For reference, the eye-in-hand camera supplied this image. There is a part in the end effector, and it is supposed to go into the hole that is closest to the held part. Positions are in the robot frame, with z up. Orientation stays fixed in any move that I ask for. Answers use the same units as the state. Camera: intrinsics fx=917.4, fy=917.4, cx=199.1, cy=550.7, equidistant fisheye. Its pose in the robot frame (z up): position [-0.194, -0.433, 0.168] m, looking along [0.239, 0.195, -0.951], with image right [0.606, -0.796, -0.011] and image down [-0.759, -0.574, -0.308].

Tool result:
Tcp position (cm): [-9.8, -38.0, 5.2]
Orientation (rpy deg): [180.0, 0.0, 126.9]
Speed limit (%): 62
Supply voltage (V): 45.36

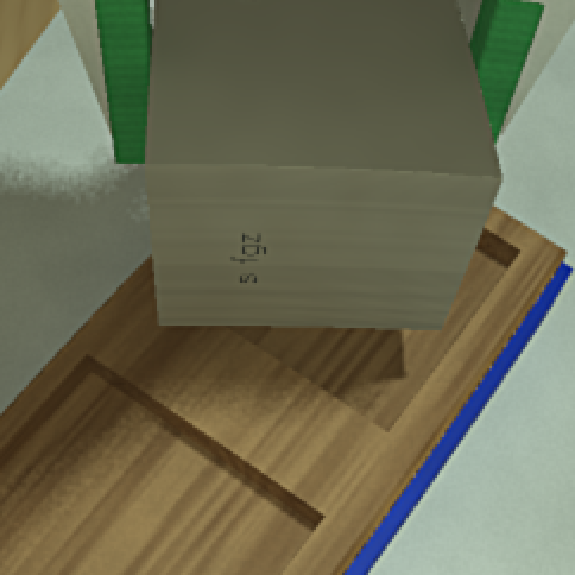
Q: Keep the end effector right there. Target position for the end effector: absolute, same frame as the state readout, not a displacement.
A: [-9.8, -38.0, 5.2]
